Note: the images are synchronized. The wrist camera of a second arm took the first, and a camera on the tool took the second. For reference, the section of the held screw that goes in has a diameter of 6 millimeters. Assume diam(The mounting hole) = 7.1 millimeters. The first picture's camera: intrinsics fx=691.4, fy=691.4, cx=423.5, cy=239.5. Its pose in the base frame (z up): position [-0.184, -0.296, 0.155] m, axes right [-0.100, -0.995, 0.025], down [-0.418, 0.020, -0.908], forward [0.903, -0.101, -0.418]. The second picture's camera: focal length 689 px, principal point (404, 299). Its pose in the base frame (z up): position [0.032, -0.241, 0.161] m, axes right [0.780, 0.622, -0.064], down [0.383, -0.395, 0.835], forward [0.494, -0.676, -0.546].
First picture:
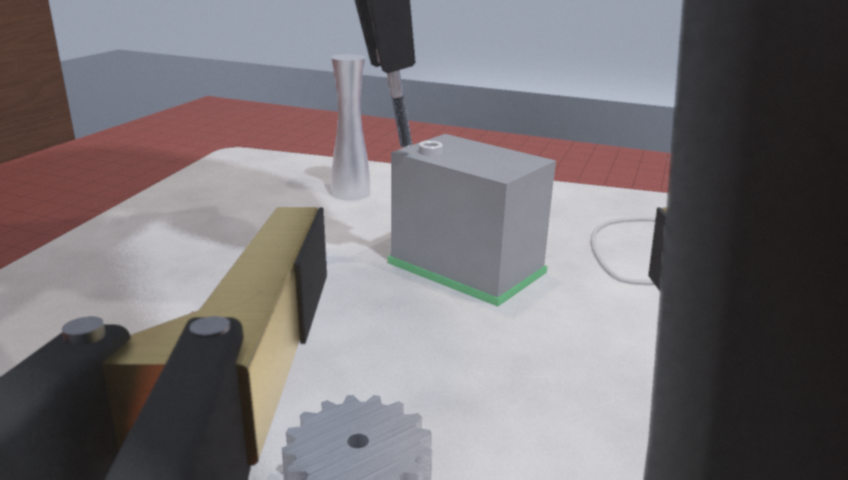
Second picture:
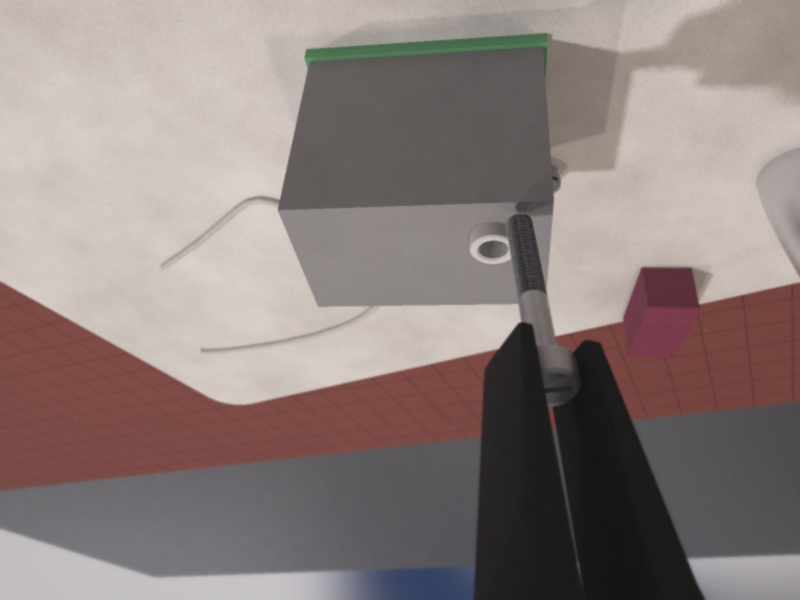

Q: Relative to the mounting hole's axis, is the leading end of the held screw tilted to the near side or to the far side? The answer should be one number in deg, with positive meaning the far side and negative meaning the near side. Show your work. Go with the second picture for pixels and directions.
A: If it were straight, the held screw would be seen about 50° from end-on
It's seen about 41° from end-on
Its back end leans 50 - 41 = 9° to the near side, so its leading end points to the far side
Answer: 9

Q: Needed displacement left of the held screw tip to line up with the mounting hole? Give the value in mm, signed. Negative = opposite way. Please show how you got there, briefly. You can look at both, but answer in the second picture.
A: Leading end at (518, 222), mounting hole at (493, 251)
Gap along the axis ≈ 0.7 mm
Pushed straight in, it lands at (518, 220)
Its miss has a component of 25.9 px right
Scale that way ≈ 4.43 px/mm
Offset = 25.9 / 4.43 = 5.8 mm
Answer: 5.8

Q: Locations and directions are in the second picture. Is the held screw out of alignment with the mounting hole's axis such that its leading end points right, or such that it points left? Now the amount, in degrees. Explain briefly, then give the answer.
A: Leading end at (518, 222)
30 mm back along its center line: (537, 324)
If it were straight, that would be at (523, 340)
The difference has a component of 13.7 px right
At about 5.25 px/mm, that's 13.7 / 5.25 = 2.6 mm
Its back end leans asin(2.6 / 30) = 5° that way, so its leading end points left
Answer: 5° left

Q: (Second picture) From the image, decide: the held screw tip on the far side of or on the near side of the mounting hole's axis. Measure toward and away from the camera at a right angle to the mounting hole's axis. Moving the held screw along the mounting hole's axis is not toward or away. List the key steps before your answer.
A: The second picture: leading end at (518, 222), mounting hole at (493, 251)
The first picture: leading end at (406, 145), mounting hole at (430, 144)
Let g be the gap along the axis, d the offset away from the second picture's camera, and s the offset to the right in the second picture
s ≈ 5.9 mm
In the second picture it looks -6.1 mm out along the axis: 0.8 g + 0.61 d - 0.01 s = -6.1
In the first picture it looks -11.2 mm across the axis (right is positive): 0.6 d - 0.8 s = -11.2
Solving: g = 0.7 mm, d = -10.8 mm
Answer: near side
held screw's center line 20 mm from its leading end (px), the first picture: (398, 103)
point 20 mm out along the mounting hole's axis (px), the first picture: (432, 101)
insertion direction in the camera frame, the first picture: [-0.02, 0.91, 0.42]
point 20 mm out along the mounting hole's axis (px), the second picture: (494, 323)
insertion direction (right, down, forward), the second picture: [0.06, -0.84, 0.55]
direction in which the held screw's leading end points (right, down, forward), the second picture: [0.00, -0.72, 0.69]
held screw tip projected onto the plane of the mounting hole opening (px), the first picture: (406, 146)
